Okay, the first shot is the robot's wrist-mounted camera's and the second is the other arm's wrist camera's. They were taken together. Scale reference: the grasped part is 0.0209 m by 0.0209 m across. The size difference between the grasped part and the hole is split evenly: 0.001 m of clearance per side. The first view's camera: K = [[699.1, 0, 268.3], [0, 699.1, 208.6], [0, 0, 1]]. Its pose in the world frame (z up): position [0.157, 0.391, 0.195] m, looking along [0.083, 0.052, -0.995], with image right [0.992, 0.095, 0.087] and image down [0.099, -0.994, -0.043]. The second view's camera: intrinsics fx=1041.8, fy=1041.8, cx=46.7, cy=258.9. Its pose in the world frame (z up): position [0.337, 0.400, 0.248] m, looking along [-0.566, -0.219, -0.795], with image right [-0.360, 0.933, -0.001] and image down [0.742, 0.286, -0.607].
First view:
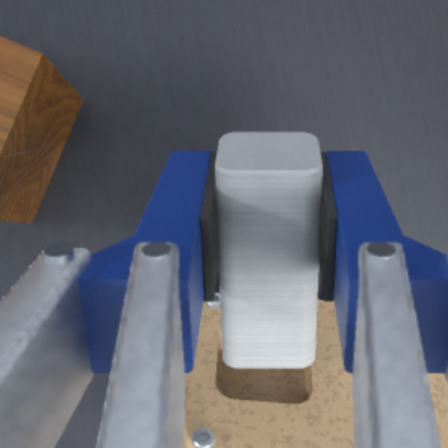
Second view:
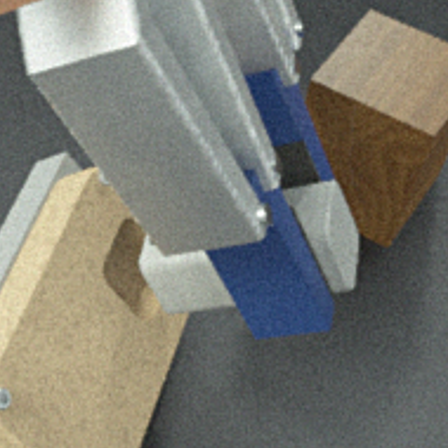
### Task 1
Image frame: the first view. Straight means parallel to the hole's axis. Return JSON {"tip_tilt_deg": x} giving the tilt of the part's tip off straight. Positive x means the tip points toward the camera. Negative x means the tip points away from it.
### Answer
{"tip_tilt_deg": 10}
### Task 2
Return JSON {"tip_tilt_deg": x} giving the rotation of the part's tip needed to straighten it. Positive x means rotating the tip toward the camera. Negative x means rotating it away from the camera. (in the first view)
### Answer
{"tip_tilt_deg": -10}
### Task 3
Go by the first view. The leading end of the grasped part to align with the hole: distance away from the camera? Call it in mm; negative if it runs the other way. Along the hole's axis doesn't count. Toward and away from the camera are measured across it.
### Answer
-0.1
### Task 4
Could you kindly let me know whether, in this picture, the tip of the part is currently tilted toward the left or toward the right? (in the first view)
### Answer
The tip is tilted toward the right.
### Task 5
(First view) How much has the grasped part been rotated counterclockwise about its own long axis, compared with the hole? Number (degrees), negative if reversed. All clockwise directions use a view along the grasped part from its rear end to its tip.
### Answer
-1
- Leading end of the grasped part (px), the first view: (268, 340)
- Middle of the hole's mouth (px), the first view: (264, 362)
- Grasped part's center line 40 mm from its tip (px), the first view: (268, 185)
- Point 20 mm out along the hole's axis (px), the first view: (275, 304)
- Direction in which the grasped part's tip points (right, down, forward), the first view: [0.00, 0.89, 0.46]
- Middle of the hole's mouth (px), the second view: (138, 270)
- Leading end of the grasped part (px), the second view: (161, 264)
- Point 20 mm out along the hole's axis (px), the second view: (198, 256)
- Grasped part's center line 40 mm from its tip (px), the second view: (311, 240)
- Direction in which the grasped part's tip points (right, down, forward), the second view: [-0.85, 0.15, 0.51]
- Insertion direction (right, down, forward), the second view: [-0.70, 0.18, 0.69]
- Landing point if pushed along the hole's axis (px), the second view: (138, 270)
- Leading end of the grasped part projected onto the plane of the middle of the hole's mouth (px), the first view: (264, 361)
